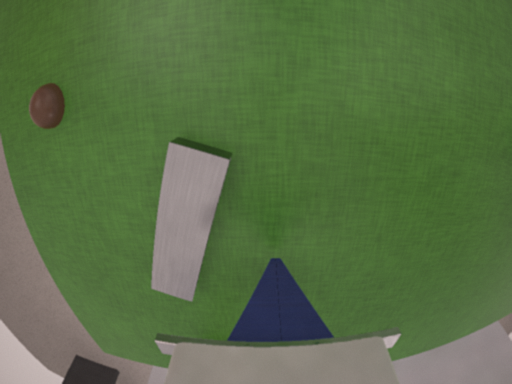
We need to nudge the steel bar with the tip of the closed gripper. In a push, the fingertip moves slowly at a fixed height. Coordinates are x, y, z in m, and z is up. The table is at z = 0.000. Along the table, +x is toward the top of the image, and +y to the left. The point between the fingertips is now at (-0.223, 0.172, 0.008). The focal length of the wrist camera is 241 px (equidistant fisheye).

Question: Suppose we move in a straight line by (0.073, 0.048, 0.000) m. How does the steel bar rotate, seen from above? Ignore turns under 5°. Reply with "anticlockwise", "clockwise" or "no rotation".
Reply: anticlockwise
